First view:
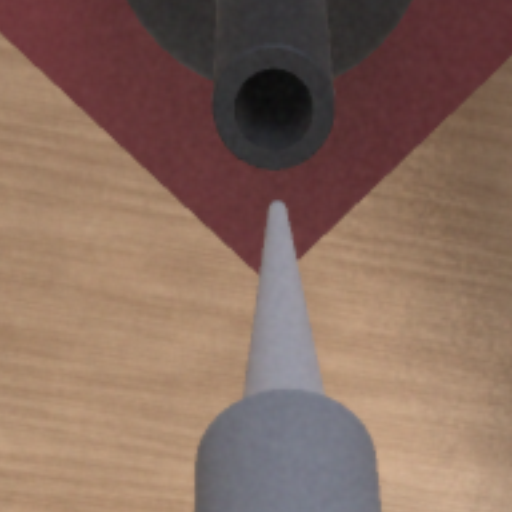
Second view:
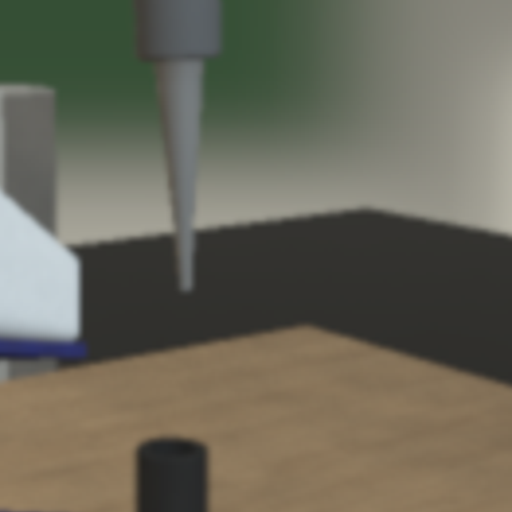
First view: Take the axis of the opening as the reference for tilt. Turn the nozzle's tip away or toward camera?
away
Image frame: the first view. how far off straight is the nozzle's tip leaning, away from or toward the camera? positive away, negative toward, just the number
-3.2°
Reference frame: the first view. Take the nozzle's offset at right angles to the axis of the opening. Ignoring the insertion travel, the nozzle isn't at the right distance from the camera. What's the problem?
It's too close to the camera.
